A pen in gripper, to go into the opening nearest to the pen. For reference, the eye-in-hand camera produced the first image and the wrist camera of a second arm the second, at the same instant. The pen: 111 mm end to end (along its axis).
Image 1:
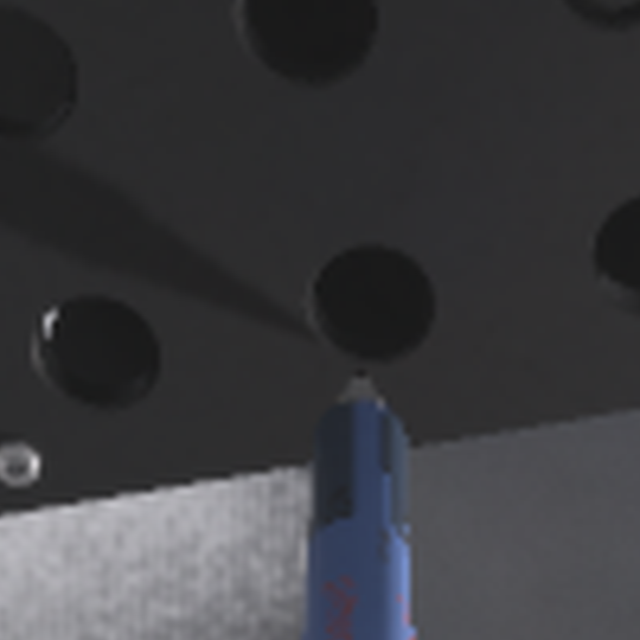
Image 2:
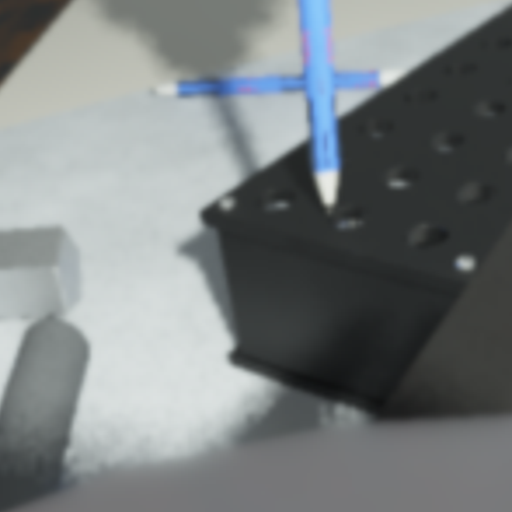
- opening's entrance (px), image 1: (370,305)
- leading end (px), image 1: (360,373)
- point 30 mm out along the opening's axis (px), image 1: (357,483)
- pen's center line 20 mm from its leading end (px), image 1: (358,483)
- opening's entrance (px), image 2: (347,216)
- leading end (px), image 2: (329,213)
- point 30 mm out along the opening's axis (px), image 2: (333,105)
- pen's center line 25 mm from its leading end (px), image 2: (322,120)
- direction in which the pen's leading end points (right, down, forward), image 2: [0.00, 0.91, 0.42]
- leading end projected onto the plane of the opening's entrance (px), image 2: (331,223)
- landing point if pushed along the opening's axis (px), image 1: (361,359)
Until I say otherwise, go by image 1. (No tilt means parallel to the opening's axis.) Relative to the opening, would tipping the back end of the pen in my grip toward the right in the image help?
No
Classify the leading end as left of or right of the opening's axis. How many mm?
0.4 mm left
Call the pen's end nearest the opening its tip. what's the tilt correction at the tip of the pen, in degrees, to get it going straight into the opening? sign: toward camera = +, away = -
+2°
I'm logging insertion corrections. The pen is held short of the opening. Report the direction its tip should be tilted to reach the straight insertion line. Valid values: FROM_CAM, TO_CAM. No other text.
TO_CAM
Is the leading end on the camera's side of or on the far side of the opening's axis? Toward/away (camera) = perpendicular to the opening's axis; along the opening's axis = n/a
far side
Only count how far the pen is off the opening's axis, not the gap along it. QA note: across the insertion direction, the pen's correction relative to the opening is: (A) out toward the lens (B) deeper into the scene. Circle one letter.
A
